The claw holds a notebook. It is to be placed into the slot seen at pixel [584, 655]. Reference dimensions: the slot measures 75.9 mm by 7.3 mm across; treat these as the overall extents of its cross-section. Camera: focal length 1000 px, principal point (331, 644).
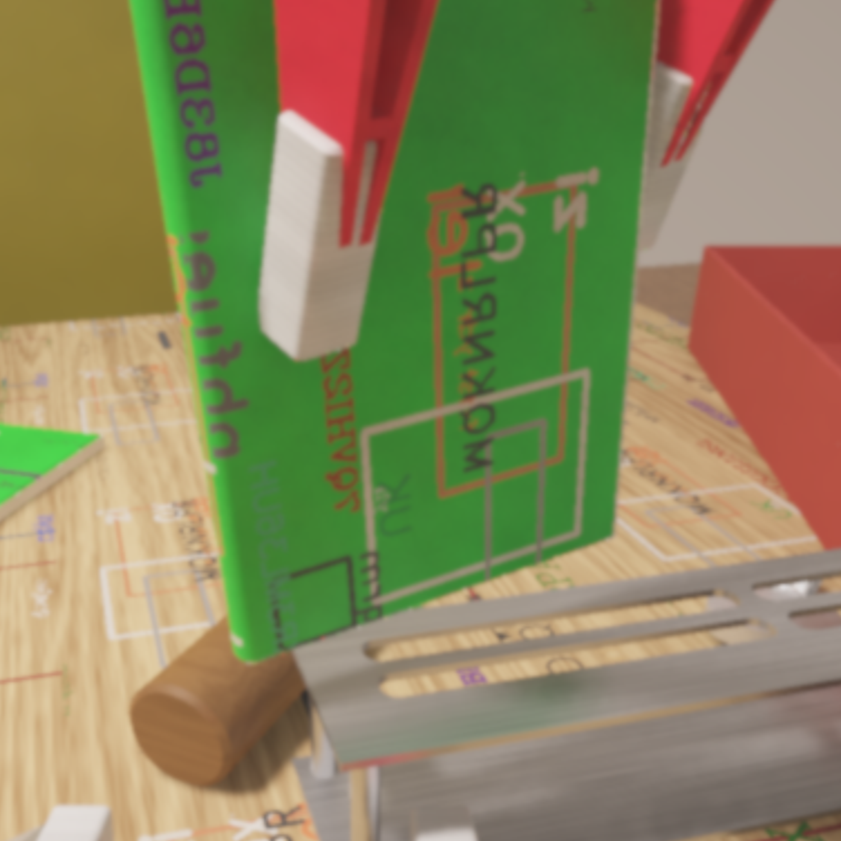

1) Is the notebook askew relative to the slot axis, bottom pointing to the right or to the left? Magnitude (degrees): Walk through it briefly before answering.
Bottom at (436, 592)
50 mm back along its center line: (428, 295)
If it were straight, that would be at (449, 293)
The difference has a component of 19.8 px to the left
At about 6.85 px/mm, that's 19.8 / 6.85 = 2.9 mm
Its rear end leans asin(2.9 / 50) = 3° that way, so its bottom points to the right
Final answer: 3° right
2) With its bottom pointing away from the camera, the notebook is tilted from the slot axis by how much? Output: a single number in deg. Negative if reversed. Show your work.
If it were straight, the notebook would be seen about 61° from end-on
It's seen about 60° from end-on
Its rear end leans 61 - 60 = 1° nearer to the camera, so its bottom points further from the camera
Final answer: 1
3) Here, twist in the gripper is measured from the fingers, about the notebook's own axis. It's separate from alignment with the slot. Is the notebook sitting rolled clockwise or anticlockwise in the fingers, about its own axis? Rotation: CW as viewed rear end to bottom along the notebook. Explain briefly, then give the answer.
Across its bottom, its midline runs from (244, 658) to (601, 535)
Square in the fingers, that would run from (267, 678) to (573, 522)
So it's rolled about 12° clockwise
Final answer: clockwise
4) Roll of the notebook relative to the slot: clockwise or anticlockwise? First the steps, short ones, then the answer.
Across its bottom, its midline runs from (244, 658) to (601, 535)
Matched to the slot, that would run from (230, 633) to (628, 554)
So it's rolled about 13° anticlockwise
Final answer: anticlockwise
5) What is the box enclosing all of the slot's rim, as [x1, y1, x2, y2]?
[378, 616, 781, 698]
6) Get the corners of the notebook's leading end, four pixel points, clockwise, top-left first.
(239, 652), (594, 530), (609, 539), (250, 664)
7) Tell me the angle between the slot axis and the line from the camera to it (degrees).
58
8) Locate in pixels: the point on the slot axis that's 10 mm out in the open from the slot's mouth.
(591, 606)
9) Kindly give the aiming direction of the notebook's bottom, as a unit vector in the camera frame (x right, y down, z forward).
[0.08, 0.84, 0.54]
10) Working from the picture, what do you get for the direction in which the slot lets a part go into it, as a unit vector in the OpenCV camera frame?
[0.02, 0.85, 0.53]
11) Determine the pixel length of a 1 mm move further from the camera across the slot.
3.0
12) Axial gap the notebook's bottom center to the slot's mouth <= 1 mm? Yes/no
no
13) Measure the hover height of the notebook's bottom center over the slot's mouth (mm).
12.8
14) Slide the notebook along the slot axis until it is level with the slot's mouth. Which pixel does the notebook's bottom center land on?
(433, 654)
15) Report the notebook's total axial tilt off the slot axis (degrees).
4
